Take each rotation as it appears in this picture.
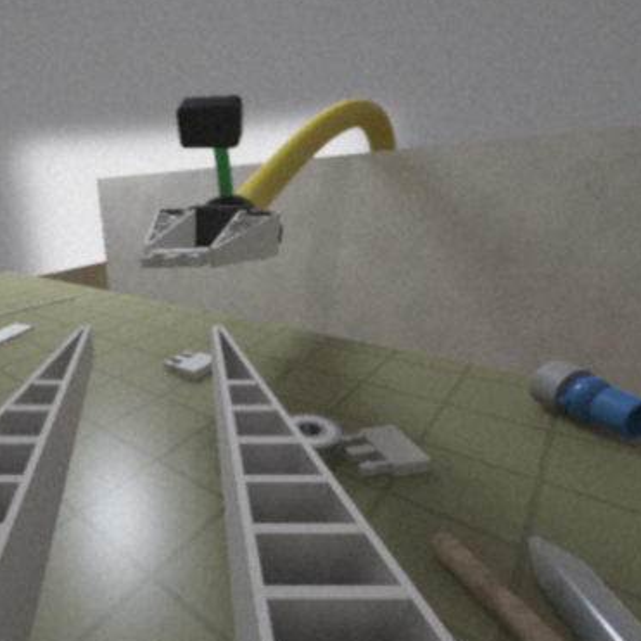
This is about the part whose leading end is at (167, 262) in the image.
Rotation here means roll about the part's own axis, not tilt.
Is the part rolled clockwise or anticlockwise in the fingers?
Anticlockwise
